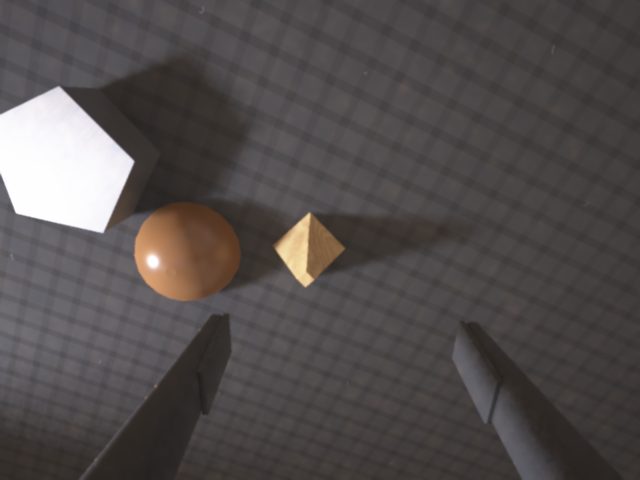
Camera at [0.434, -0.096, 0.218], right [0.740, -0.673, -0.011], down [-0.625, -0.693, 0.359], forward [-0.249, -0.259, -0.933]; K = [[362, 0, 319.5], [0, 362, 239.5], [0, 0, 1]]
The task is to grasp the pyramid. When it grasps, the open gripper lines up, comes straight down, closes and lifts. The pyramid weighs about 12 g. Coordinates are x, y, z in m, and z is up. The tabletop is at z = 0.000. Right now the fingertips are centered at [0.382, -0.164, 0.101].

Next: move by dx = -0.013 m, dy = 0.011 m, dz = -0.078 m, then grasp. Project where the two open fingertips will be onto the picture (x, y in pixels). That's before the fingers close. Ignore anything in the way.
[234, 253] and [381, 258]

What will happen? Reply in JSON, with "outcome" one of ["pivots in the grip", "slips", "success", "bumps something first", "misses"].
{"outcome": "success"}
